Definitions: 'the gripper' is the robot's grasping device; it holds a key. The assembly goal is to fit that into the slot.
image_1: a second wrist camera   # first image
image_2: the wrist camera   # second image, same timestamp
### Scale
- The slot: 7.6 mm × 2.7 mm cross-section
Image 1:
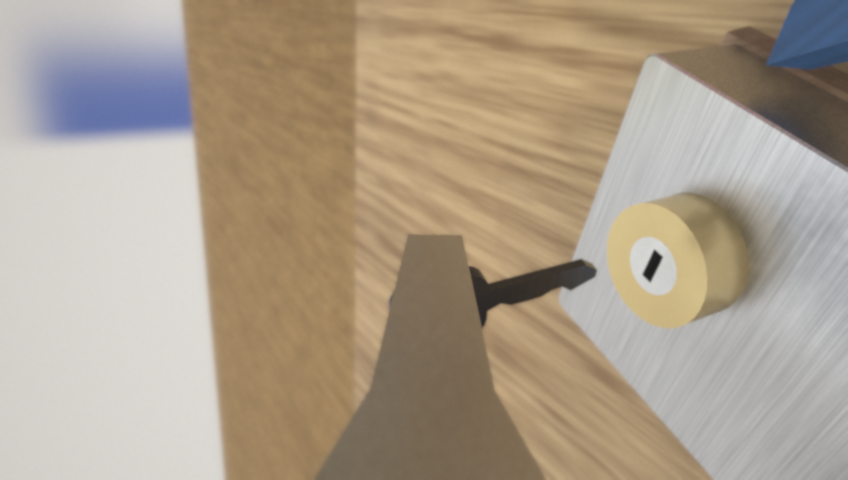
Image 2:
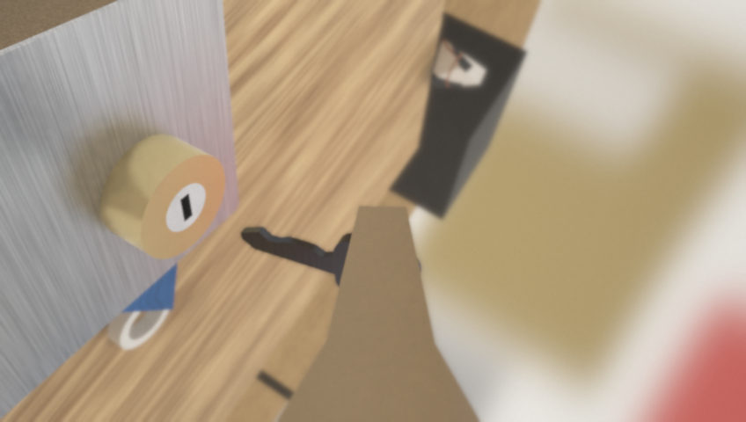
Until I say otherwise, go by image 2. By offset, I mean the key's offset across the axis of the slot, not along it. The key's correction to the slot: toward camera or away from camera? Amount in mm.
Toward camera, 2.5 mm.
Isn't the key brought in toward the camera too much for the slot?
No
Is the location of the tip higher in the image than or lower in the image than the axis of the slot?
Higher
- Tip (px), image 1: [593, 270]
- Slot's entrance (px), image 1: [652, 266]
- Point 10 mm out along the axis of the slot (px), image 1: [617, 277]
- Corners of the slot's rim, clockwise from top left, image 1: [654, 248], [663, 256], [650, 283], [642, 274]
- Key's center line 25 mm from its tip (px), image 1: [481, 300]
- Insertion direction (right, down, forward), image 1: [0.88, -0.21, 0.42]
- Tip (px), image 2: [243, 232]
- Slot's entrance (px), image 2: [186, 207]
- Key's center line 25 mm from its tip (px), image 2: [339, 262]
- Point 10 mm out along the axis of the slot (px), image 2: [219, 226]
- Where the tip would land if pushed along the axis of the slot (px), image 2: [194, 205]
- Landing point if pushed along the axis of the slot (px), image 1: [646, 254]
